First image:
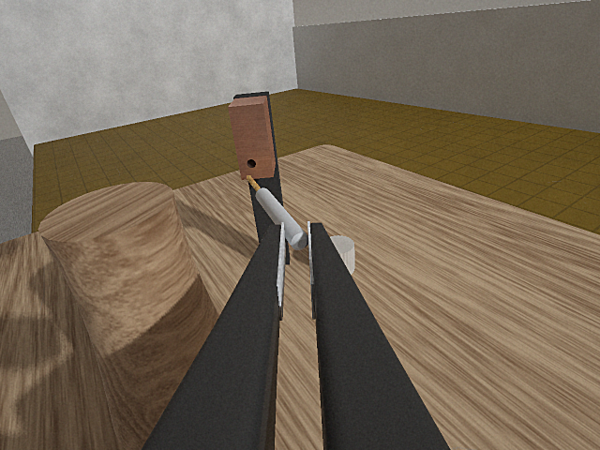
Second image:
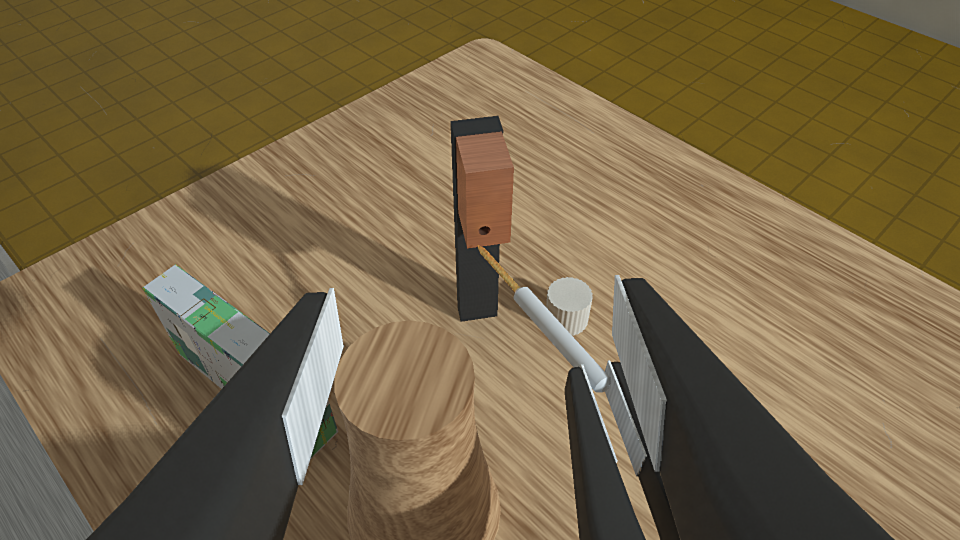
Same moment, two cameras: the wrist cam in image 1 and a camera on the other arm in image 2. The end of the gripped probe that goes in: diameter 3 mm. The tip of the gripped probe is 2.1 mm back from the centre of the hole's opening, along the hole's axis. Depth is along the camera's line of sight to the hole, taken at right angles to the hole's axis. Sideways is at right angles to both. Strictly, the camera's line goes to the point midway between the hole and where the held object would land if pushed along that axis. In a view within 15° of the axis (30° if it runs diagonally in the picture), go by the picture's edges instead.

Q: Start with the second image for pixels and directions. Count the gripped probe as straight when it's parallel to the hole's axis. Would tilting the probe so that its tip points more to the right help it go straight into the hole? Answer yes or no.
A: yes

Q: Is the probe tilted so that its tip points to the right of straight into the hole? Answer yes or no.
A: no

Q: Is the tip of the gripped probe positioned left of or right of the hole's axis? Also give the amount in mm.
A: 4.6 mm left

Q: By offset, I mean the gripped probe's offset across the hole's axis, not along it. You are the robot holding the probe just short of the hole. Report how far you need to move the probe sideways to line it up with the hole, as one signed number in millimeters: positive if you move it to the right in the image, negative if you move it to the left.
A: +4.6 mm

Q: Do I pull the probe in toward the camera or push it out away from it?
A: Pull it in toward the camera, 5.8 mm.

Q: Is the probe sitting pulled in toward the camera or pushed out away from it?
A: Pushed out away from the camera, 5.8 mm.
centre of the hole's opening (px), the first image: (251, 163)
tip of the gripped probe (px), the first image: (247, 175)
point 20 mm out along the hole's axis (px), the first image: (247, 176)
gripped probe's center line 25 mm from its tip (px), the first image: (257, 188)
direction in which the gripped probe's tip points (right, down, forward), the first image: [-0.36, -0.40, 0.85]
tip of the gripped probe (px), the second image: (477, 245)
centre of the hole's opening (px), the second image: (484, 230)
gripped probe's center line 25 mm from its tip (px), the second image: (508, 279)
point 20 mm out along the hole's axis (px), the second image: (493, 263)
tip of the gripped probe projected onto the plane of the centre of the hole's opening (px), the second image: (476, 241)
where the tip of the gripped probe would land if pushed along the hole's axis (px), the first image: (247, 174)

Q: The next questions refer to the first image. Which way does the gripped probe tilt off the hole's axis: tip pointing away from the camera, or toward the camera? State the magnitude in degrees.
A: 11.4 degrees away

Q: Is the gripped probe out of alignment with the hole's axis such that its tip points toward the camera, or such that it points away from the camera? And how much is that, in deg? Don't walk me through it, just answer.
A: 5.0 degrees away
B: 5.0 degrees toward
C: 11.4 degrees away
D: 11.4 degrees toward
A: C

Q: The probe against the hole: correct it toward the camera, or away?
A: toward the camera

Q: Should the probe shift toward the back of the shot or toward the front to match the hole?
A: Toward the front
